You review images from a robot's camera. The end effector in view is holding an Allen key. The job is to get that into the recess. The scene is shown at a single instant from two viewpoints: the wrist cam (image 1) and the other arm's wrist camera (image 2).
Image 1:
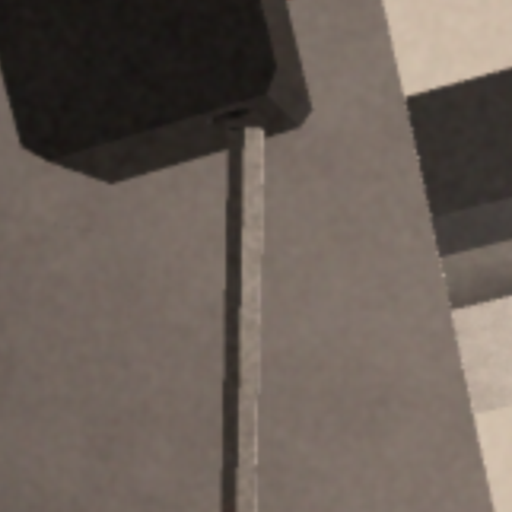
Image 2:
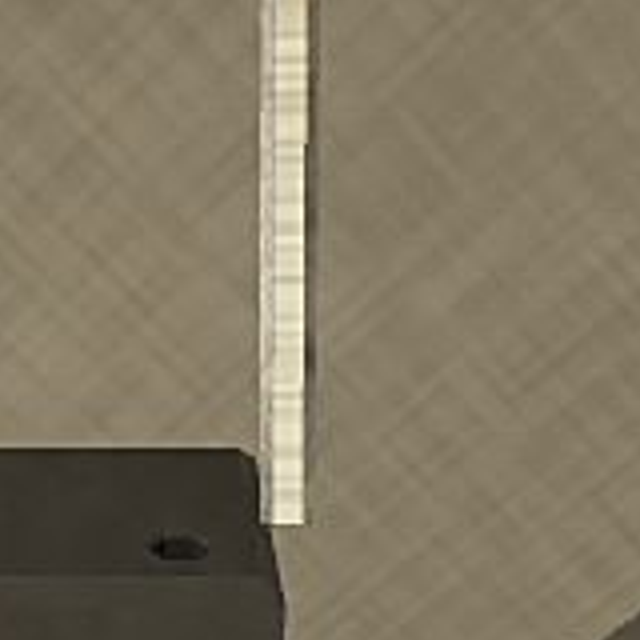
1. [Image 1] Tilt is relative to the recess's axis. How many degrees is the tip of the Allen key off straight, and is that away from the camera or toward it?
4°, toward the camera
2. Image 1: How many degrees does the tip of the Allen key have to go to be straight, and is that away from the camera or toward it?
4°, away from the camera
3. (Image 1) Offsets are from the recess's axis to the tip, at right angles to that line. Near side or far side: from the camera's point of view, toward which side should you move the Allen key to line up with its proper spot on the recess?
Far side
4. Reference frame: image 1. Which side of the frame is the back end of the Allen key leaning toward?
Left
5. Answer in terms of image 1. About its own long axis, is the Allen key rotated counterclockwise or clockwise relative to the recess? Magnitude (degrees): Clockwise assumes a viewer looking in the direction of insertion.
clockwise, 4 deg
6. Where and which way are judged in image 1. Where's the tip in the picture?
[246, 128]
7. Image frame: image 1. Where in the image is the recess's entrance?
[229, 116]
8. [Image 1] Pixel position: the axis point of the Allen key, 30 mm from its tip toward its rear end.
[239, 480]
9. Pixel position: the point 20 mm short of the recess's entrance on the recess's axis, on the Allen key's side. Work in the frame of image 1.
[284, 336]
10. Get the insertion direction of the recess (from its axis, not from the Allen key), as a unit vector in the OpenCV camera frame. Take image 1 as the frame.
[-0.25, -0.96, -0.13]
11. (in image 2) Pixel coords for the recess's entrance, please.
[180, 545]
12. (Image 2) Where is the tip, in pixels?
[287, 523]
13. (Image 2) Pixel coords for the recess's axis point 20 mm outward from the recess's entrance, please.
[190, 242]
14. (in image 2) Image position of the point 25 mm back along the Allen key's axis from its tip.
[289, 108]
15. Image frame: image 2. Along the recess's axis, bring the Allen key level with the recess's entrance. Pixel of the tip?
[284, 559]
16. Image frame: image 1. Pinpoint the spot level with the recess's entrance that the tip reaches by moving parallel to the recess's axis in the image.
[238, 98]
